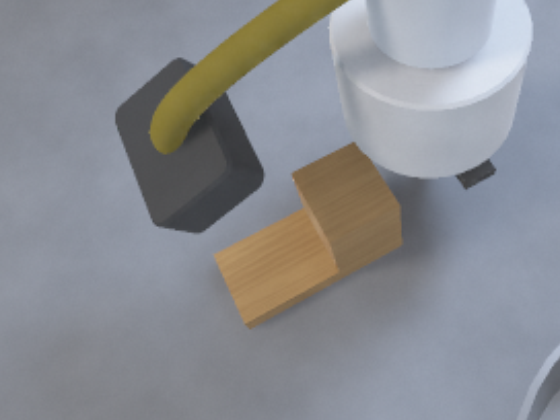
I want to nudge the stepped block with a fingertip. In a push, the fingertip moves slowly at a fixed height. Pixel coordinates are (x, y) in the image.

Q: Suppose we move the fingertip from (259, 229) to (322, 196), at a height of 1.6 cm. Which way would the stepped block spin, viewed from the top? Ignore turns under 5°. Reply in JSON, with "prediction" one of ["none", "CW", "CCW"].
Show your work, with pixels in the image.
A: In the image, it goes mostly right.
The center of mass is at (332, 224). Projected to the push's height, it's at (334, 228).
The push's line passes above the center of mass.
Pushing right, above the center of mass, turns it clockwise.
Answer: {"prediction": "CW"}
